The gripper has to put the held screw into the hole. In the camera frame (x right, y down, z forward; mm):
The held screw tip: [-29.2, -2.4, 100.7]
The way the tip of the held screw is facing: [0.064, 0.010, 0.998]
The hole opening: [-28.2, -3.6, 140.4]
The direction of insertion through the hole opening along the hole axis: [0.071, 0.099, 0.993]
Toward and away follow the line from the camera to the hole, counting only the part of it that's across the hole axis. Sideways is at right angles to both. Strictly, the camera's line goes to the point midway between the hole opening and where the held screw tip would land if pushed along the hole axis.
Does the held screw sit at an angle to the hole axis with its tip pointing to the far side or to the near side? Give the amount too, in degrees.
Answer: Far side, 2°
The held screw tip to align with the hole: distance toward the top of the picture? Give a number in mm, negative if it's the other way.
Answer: 4
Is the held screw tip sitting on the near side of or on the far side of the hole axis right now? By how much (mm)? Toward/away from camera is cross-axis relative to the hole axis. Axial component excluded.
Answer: Near side, 4 mm
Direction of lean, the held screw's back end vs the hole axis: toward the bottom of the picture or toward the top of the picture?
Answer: Down
